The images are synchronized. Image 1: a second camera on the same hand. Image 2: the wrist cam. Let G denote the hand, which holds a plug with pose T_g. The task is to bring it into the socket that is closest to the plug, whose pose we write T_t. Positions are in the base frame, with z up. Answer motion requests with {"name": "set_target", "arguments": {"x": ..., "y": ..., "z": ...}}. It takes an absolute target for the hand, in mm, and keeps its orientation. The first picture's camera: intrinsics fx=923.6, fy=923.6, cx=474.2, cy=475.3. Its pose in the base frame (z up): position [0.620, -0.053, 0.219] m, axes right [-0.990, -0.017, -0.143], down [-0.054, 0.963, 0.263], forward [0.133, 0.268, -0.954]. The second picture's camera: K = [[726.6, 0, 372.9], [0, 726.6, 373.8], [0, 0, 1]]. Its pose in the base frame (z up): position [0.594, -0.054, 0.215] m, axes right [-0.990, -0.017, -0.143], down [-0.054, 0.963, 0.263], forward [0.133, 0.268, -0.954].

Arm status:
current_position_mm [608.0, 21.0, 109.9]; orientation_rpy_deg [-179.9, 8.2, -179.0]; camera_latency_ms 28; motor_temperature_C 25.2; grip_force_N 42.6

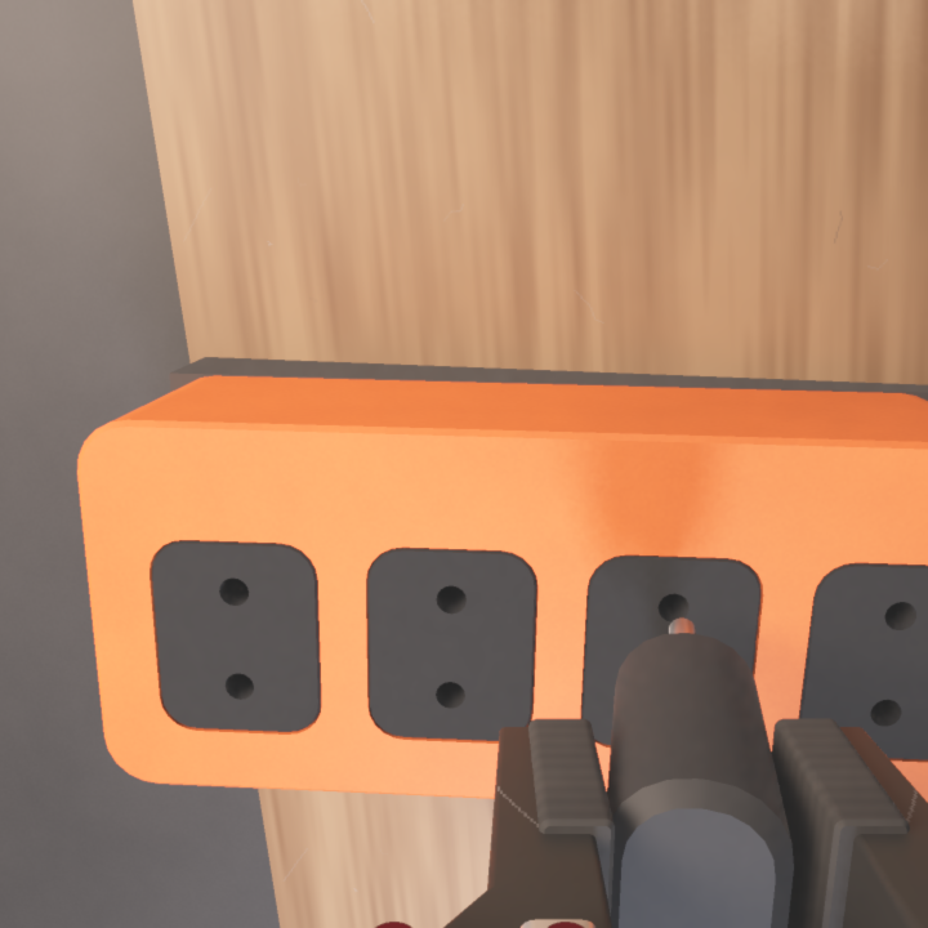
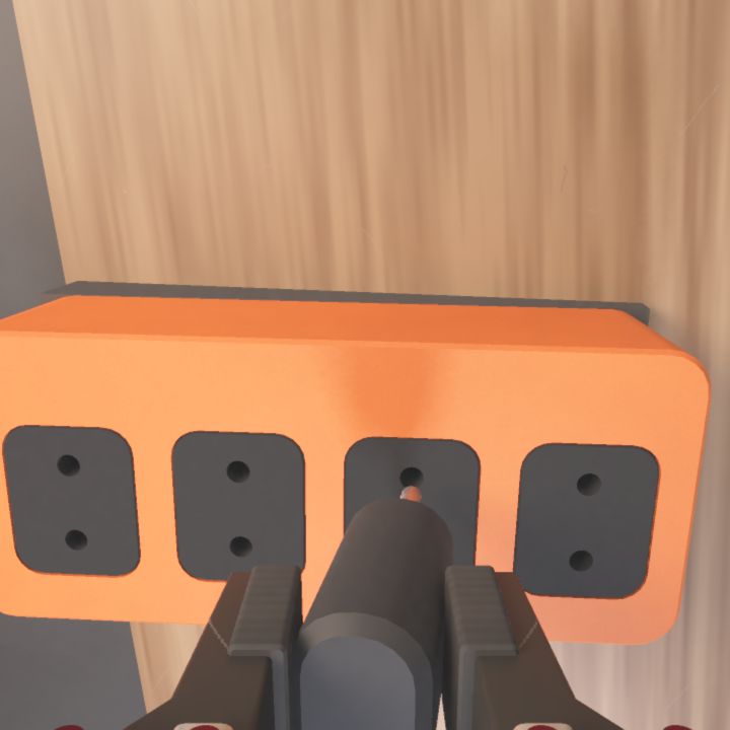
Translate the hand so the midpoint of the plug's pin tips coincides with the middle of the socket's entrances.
{"name": "set_target", "arguments": {"x": 609.0, "y": 20.9, "z": 101.4}}
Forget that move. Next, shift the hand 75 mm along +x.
{"name": "set_target", "arguments": {"x": 683.0, "y": 21.0, "z": 109.9}}
